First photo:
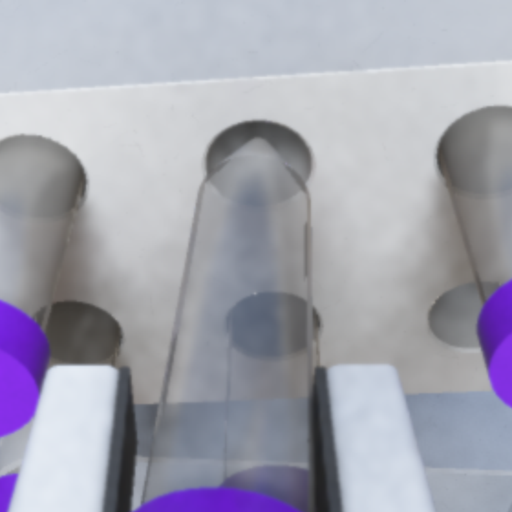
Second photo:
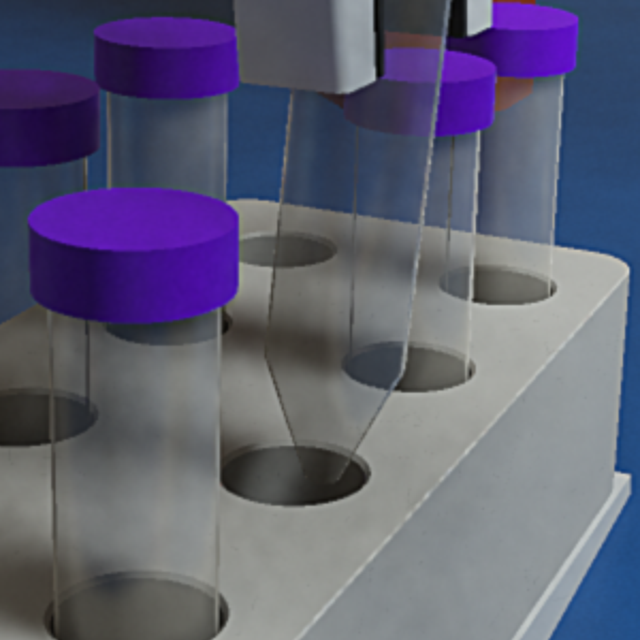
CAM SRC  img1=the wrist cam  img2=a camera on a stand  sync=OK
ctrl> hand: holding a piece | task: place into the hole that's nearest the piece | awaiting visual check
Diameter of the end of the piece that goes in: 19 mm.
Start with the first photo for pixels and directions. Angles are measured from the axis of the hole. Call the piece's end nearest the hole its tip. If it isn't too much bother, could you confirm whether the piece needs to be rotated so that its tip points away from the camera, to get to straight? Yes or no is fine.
No
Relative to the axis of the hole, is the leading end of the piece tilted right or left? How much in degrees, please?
Right, 3 deg
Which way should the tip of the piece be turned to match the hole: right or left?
Left
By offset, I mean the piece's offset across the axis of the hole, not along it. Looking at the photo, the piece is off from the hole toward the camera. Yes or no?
Yes
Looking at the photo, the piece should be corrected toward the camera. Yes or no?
No
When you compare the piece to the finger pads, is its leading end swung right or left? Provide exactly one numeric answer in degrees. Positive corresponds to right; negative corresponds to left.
5
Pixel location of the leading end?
[258, 149]
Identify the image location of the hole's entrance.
[258, 167]
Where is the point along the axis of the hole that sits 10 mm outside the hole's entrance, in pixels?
[258, 201]
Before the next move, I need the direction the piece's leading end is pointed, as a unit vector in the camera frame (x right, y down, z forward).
[0.07, -0.49, 0.87]
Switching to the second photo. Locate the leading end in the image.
[321, 476]
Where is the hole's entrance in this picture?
[293, 471]
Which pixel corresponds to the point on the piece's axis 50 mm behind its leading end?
[361, 124]
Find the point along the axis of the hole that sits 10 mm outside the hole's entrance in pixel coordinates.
[294, 404]
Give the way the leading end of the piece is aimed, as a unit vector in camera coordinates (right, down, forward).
[-0.12, 0.95, 0.28]
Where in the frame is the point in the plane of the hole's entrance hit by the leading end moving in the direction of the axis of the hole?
[321, 478]
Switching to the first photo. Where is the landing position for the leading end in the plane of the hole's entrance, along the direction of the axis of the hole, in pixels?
[258, 148]
